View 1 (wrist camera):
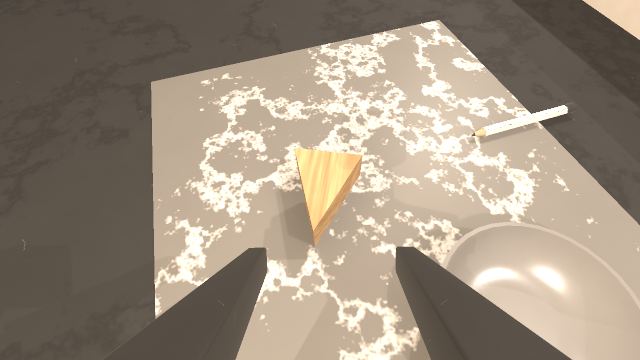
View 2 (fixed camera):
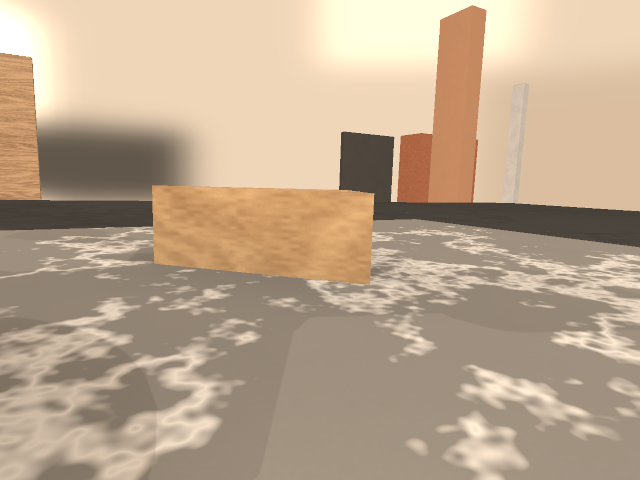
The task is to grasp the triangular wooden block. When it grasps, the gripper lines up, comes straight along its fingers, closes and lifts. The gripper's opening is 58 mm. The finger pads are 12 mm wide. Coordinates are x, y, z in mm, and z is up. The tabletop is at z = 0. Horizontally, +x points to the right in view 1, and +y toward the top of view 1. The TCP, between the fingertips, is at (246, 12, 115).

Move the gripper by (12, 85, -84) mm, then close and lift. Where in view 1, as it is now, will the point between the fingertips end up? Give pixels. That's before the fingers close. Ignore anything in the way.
(344, 194)

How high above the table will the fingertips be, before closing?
31 mm

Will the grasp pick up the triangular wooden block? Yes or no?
No
